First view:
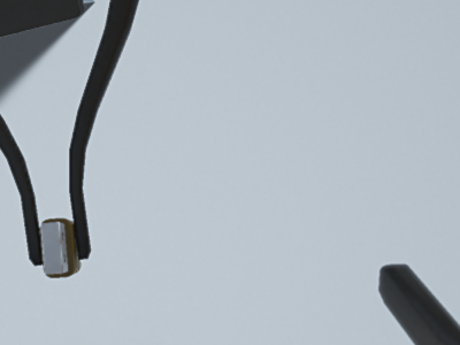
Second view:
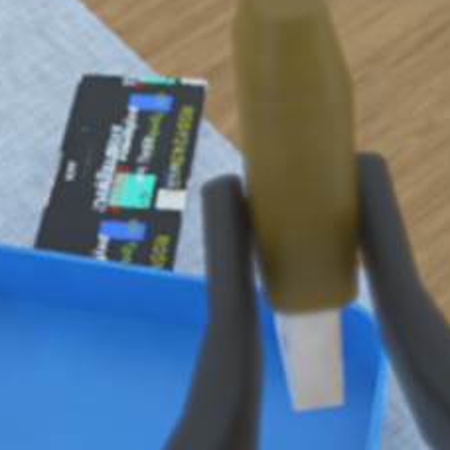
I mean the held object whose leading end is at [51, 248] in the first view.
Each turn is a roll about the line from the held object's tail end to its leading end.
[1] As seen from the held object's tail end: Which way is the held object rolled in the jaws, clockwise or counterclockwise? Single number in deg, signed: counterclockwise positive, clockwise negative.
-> 3

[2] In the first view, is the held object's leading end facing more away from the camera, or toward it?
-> toward

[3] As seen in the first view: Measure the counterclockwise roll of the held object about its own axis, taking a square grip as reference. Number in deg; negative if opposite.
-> -3

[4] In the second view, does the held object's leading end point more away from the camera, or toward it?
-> away
